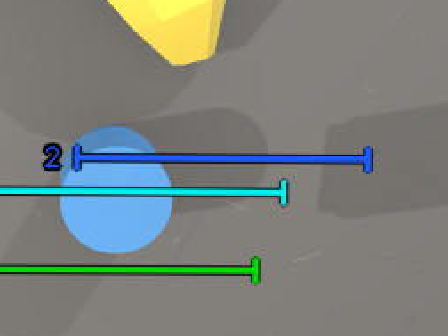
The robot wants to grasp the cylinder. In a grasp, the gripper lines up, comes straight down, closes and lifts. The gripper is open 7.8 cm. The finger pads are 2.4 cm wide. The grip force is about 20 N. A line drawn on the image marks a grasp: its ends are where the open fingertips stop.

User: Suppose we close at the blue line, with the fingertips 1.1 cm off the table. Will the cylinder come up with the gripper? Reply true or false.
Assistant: false
